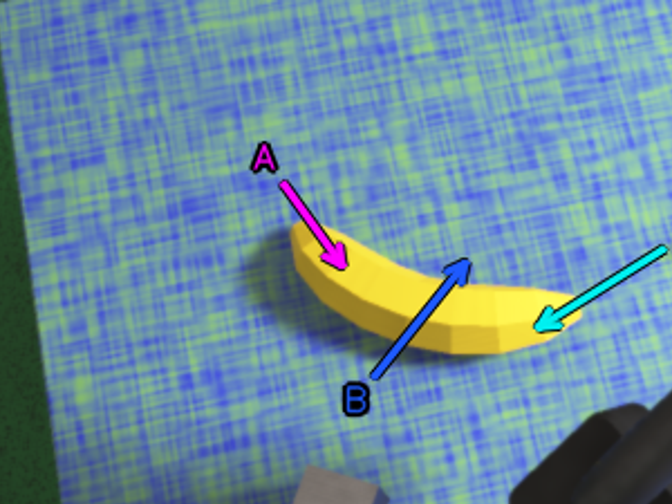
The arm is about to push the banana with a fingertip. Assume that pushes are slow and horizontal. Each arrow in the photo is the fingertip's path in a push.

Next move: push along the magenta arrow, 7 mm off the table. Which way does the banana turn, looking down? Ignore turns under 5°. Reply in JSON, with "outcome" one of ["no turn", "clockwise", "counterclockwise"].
{"outcome": "counterclockwise"}
